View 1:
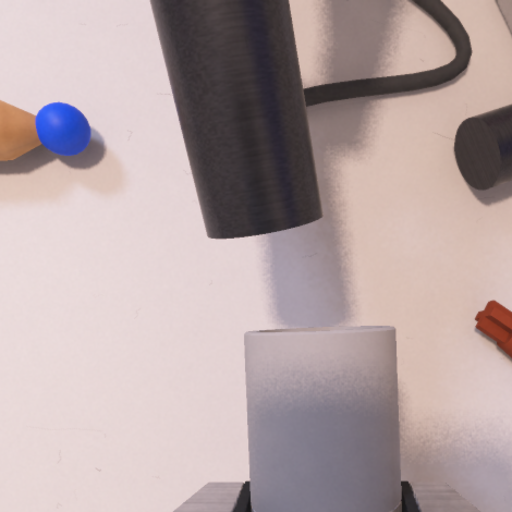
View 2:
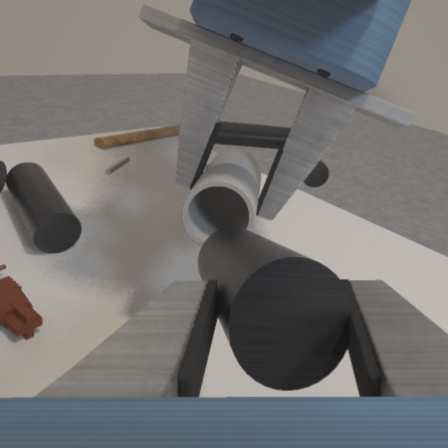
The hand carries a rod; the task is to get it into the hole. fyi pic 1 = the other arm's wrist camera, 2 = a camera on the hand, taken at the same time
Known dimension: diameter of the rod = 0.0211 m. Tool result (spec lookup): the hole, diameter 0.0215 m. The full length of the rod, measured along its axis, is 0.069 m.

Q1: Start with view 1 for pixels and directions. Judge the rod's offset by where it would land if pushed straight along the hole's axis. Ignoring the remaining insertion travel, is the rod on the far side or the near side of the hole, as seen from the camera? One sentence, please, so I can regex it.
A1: It is on the far side.

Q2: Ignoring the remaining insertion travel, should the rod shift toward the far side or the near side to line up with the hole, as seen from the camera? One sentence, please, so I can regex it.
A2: It should shift toward the near side.

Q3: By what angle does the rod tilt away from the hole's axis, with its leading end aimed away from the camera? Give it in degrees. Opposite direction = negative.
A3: 19
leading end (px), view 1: (265,224)
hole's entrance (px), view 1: (319,328)
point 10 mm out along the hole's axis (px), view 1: (317,270)
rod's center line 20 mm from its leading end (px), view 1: (241,104)
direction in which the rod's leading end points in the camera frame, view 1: [0.16, 0.92, 0.35]
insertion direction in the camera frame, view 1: [0.04, 1.00, 0.02]
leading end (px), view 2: (232,261)
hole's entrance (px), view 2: (218,216)
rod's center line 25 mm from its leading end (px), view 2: (246,275)
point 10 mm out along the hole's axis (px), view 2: (214,226)
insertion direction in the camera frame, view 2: [0.01, -0.17, 0.99]
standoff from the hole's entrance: 18.9 mm
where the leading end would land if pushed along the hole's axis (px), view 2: (237,239)
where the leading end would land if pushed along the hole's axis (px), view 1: (269,329)
